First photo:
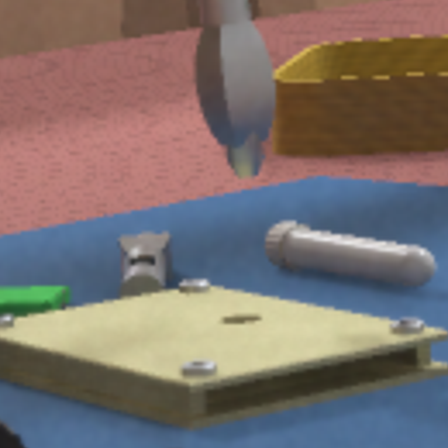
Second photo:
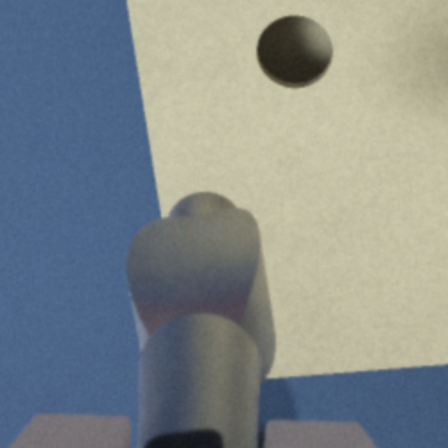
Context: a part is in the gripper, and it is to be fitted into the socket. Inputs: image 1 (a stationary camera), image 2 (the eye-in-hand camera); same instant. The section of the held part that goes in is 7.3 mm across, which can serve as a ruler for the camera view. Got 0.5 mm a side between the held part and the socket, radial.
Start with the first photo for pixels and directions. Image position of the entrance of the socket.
(240, 319)
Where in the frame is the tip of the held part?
(248, 176)
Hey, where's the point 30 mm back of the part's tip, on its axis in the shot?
(226, 20)
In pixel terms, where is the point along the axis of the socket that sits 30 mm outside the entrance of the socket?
(229, 161)
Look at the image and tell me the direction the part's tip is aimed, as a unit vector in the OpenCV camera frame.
[0.13, 0.97, 0.19]
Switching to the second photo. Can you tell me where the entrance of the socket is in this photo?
(294, 52)
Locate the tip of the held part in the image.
(205, 212)
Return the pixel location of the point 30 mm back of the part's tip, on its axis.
(200, 368)
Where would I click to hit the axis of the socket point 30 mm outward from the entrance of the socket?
(280, 158)
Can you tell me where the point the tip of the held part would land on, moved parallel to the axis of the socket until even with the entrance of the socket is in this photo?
(226, 116)
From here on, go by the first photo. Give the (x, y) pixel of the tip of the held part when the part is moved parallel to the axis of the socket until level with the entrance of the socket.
(257, 308)
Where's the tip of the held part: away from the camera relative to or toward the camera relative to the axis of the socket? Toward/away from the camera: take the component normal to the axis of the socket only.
away
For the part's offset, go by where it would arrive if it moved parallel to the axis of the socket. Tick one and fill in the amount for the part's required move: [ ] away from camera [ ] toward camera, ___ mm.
Toward camera, 10.0 mm
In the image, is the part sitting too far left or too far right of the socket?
Right
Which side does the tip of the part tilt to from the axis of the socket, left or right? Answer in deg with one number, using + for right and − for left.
4.0
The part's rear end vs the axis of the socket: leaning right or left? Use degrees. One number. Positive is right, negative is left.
-4.0
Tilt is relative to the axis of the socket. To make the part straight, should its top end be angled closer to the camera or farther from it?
It should be angled farther from the camera.
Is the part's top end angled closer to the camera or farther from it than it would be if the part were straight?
It's angled closer to the camera.
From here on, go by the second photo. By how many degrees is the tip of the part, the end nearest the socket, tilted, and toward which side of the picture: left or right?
4.3° to the left
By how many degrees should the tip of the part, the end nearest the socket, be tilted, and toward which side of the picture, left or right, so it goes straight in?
4.3° to the right
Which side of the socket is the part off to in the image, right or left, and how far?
Left, 6.0 mm
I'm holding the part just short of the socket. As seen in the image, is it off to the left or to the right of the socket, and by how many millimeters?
To the left, 6.0 mm
